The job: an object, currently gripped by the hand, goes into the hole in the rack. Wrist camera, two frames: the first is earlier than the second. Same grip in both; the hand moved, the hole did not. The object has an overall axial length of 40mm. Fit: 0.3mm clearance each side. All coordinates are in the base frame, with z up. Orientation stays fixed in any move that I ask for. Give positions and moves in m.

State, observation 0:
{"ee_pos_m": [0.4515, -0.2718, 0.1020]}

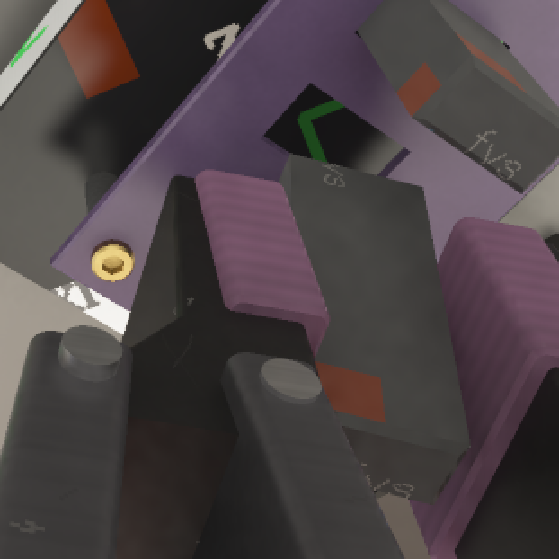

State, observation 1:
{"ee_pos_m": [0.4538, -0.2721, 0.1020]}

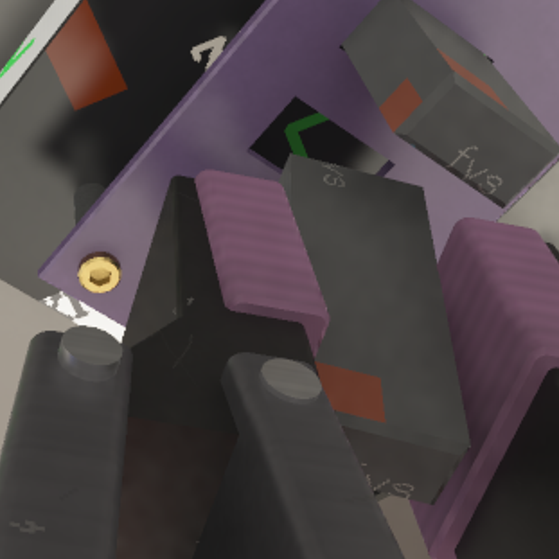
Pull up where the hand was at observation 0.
[0.4515, -0.2718, 0.1020]
